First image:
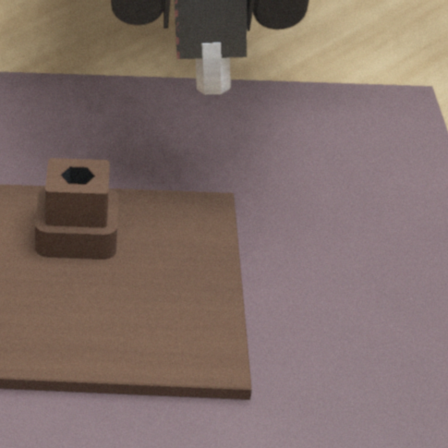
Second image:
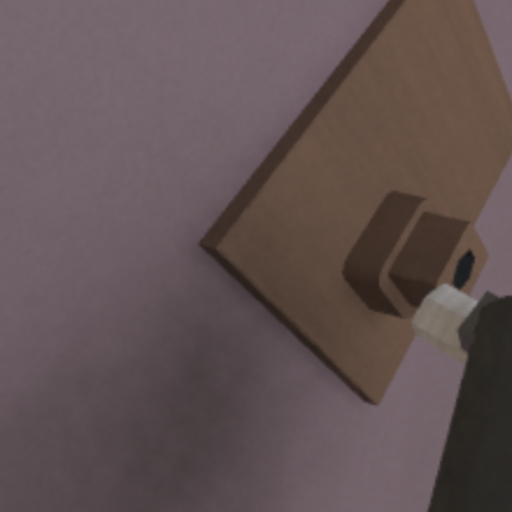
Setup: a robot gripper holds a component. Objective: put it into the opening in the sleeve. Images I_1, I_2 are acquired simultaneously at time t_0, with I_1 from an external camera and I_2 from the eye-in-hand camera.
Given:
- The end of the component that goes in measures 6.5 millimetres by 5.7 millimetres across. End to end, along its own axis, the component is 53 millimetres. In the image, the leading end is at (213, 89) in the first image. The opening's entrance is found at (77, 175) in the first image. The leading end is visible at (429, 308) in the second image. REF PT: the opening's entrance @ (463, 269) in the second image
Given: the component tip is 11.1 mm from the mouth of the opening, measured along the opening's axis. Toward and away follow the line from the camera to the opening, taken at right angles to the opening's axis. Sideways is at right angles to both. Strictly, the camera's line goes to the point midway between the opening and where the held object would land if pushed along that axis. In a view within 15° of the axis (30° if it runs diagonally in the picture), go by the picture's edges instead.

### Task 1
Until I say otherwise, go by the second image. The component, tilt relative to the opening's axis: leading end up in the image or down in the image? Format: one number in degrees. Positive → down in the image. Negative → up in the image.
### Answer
-13

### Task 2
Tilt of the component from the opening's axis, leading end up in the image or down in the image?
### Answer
Up

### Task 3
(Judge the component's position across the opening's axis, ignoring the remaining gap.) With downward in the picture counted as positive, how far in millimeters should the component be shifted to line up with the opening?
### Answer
-6 mm

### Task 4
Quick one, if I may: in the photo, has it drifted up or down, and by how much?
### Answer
Down, 6 mm

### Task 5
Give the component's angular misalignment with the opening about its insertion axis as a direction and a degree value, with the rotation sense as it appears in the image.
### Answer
clockwise 6 deg

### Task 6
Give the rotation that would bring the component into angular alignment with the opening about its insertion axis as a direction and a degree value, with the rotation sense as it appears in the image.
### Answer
anticlockwise 6 deg

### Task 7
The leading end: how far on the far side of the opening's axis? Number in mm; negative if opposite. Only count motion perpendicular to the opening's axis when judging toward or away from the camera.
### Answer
-29

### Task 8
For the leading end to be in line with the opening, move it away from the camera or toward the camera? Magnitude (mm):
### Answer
Away, 29 mm
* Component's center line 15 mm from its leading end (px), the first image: (211, 14)
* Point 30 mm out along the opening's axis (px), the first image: (80, 37)
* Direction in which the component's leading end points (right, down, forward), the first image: [0.09, 0.89, 0.46]
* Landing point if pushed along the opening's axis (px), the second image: (349, 288)
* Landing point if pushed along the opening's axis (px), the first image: (208, 136)
